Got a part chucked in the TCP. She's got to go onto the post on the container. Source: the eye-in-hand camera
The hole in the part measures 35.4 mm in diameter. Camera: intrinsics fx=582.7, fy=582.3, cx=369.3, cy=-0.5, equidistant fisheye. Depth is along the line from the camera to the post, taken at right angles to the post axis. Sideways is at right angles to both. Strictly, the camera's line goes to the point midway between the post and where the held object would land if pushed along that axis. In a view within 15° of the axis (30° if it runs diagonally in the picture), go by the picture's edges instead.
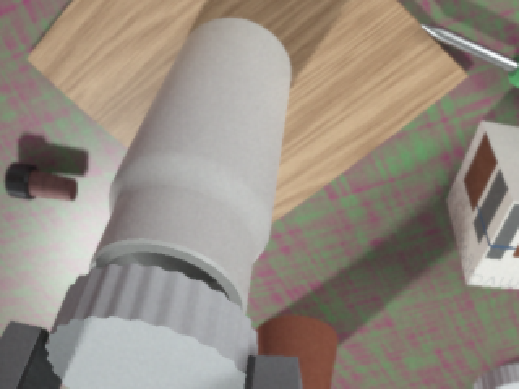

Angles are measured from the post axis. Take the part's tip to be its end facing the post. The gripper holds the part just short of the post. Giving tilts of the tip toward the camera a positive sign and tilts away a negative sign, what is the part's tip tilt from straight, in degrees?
-2°

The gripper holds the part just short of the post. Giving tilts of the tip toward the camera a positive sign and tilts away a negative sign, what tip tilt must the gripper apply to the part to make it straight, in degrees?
+2°

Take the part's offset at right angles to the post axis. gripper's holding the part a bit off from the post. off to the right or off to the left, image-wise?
to the right

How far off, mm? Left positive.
-0.7 mm

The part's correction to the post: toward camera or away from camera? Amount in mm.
Toward camera, 2.8 mm.

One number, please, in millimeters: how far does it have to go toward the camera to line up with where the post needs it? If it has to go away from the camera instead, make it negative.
+2.8 mm
